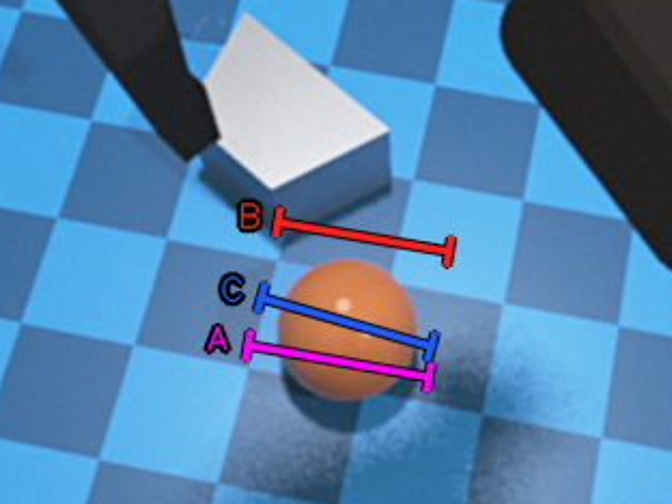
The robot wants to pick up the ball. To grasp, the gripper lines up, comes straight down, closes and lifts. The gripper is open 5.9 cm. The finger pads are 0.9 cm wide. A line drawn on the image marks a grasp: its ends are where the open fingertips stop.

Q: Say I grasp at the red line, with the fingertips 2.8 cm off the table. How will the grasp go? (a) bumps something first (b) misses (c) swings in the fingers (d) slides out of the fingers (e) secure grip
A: b
